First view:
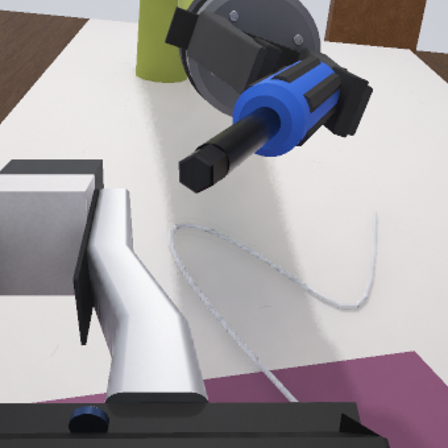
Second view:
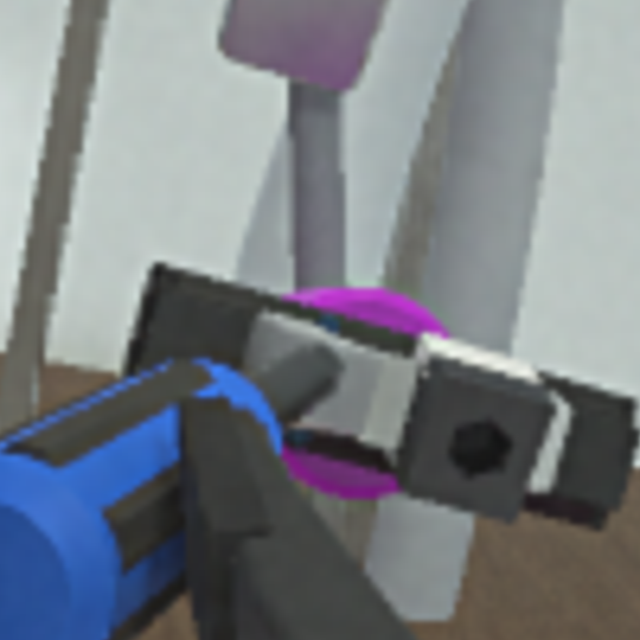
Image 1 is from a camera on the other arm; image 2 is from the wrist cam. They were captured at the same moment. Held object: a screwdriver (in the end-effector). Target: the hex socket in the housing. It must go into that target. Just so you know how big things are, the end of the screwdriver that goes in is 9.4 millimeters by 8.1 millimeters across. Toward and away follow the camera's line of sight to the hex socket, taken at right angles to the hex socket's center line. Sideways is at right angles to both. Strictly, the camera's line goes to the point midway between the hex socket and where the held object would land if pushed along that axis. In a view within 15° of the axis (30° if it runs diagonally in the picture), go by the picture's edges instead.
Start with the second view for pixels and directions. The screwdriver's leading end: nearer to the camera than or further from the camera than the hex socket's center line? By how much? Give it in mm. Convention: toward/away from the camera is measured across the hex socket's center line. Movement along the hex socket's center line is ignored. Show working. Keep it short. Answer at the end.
The second view: leading end at (317,369), hex socket at (479,451)
The first view: leading end at (195,174), hex socket at (60,205)
Let g be the gap along the axis, d the offset away from the second view's camera, and s the offset to the right in the second view
s ≈ -18.7 mm
In the second view it looks -22.4 mm out along the axis: 0.38 g + 0.92 d + 0.08 s = -22.4
In the first view it looks 20.9 mm out along the axis: 0.35 g - 0.93 d + 0.11 s = 20.9
Solving: g = 2.5 mm, d = -23.7 mm
Answer: 23.7 mm nearer

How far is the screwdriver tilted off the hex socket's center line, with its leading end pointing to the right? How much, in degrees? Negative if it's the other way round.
15

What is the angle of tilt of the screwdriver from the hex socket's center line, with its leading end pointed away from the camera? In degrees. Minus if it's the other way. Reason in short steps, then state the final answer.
Leading end at (317,369)
50 mm back along its center line: (217,435)
If it were straight, that would be at (351,488)
The difference has a component of 90.7 px nearer to the camera
At about 7.51 px/mm, that's 90.7 / 7.51 = 12.1 mm
Its tail end leans asin(12.1 / 50) = 14° that way, so its leading end points further from the camera
Answer: 14
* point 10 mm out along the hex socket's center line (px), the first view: (68,192)
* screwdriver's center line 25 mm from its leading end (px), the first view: (231,147)
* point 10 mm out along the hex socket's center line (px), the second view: (491,473)
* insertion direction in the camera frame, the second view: [-0.03, -0.30, 0.95]
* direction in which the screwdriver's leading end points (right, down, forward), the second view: [0.31, -0.17, 0.94]
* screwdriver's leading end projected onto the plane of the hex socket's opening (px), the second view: (316,364)
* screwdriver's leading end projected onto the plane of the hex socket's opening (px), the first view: (194,177)

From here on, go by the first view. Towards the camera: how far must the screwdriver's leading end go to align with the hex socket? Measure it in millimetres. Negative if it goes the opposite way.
-16.2
